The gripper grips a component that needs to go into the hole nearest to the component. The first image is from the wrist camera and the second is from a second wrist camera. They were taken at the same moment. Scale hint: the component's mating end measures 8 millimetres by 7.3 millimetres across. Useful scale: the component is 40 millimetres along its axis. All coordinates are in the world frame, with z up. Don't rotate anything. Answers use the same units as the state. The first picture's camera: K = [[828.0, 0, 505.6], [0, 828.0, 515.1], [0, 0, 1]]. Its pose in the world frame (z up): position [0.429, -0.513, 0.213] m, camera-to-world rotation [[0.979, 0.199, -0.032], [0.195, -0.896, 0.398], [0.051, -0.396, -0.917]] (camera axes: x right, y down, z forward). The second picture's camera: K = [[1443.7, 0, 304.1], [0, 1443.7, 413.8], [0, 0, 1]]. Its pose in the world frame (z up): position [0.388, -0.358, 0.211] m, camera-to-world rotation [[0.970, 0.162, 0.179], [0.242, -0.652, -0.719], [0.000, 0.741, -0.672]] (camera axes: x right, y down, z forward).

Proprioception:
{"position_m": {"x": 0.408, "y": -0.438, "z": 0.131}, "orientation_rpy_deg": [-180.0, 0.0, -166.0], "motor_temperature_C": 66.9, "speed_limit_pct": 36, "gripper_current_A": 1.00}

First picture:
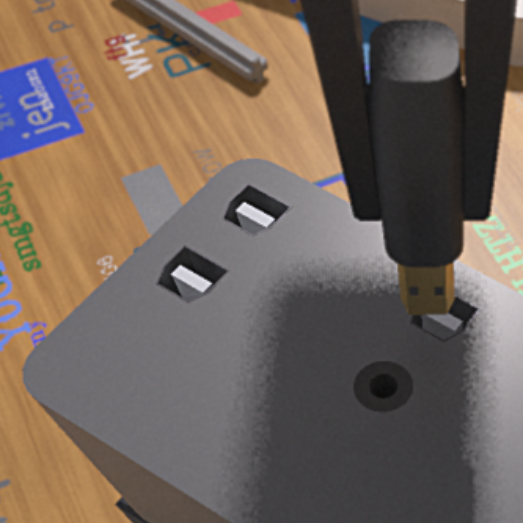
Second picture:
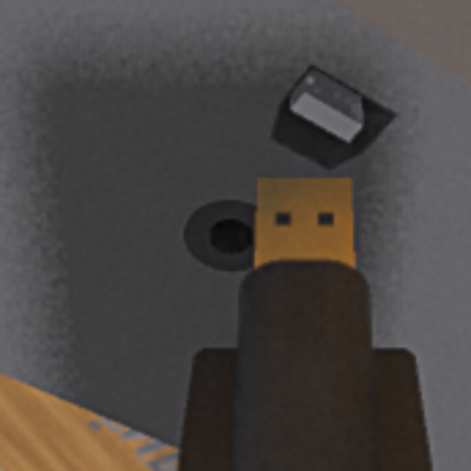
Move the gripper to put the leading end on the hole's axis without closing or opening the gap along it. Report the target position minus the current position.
{"x": 0.001, "y": 0.003, "z": 0.000}
